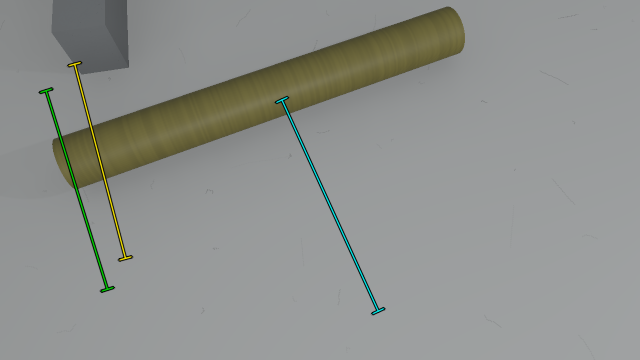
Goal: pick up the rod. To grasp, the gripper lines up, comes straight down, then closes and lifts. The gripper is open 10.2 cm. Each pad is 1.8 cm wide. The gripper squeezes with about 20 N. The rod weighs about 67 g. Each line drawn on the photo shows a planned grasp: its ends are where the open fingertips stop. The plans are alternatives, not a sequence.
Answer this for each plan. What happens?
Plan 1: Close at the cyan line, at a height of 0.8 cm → A finger hits the rod on the way in.
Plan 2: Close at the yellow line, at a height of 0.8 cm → A finger hits the solid steel bar on the way in.
